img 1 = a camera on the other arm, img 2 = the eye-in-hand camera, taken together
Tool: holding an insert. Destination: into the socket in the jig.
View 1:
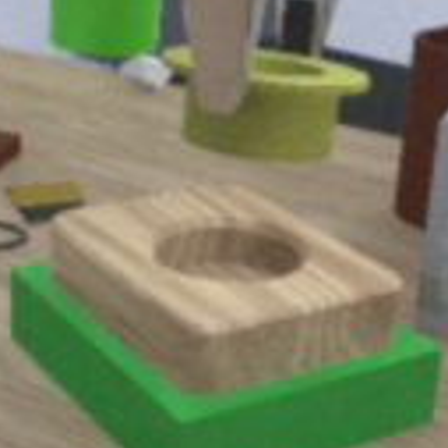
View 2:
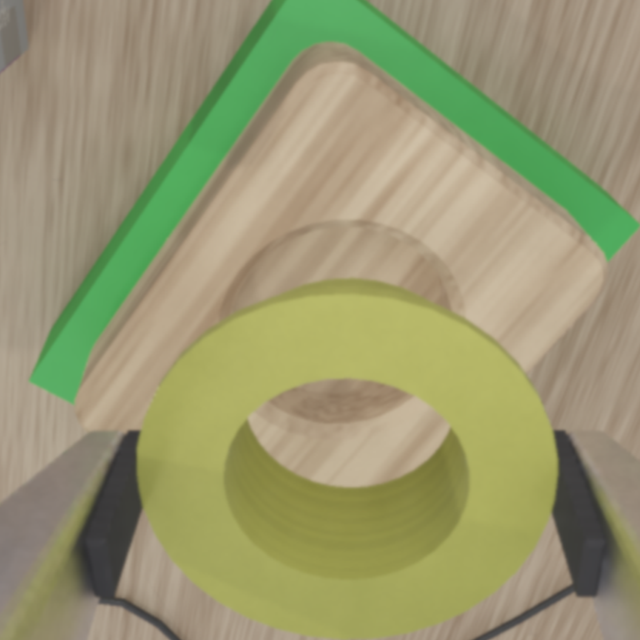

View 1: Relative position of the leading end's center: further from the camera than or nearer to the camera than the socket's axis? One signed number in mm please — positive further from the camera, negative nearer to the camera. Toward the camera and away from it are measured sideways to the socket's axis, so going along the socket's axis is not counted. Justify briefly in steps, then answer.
View 1: leading end at (256, 143), socket at (227, 247)
View 2: leading end at (349, 400), socket at (343, 337)
Let g be the gap along the axis, d the offset away from view 1's camera, and s the offset to the right in view 1
s ≈ 5.1 mm
In view 1 it looks 24.1 mm out along the axis: 0.92 g + 0.38 d = 24.1
In view 2 it looks -0.6 mm across the axis (right is positive): -0.99 d - 0.16 s = -0.6
Solving: g = 26.3 mm, d = -0.2 mm
Final answer: -0.2

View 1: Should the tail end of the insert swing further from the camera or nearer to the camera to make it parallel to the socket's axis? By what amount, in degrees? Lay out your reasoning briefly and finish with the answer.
If it were straight, the insert would be seen about 72° from end-on
It's seen about 78° from end-on
Its tail end leans 78 - 72 = 6° further from the camera, so its leading end points nearer to the camera
Final answer: nearer, 6°
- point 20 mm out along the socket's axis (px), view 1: (232, 167)
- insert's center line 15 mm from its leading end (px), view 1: (264, 78)
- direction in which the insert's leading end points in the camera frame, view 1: [-0.12, 0.95, 0.30]
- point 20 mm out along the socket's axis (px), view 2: (355, 405)
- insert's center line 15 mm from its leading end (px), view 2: (347, 468)
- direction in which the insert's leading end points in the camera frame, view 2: [0.02, -0.45, 0.89]
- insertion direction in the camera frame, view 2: [-0.10, -0.47, 0.88]
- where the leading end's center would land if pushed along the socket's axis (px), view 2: (334, 309)
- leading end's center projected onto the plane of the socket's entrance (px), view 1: (248, 249)
